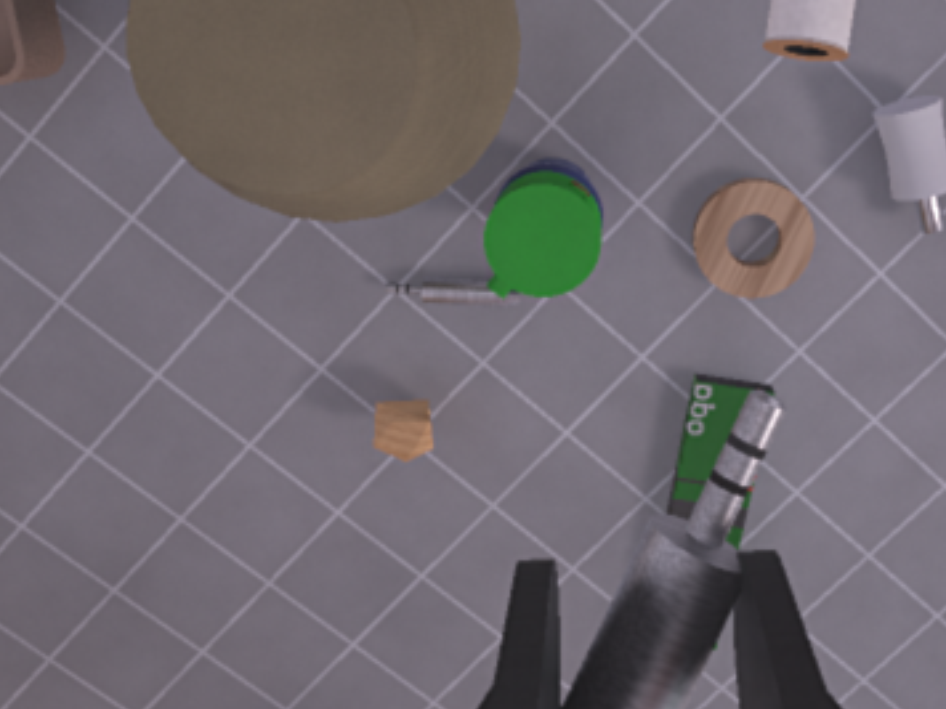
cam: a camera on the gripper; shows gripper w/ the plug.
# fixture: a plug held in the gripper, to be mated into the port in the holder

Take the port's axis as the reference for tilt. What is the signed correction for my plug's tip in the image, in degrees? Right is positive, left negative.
-17°
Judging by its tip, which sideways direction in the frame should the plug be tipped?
Left
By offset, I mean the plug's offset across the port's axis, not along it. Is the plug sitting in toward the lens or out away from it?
in
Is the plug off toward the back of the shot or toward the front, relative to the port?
Toward the front
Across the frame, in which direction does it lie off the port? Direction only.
right
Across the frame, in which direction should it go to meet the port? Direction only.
left
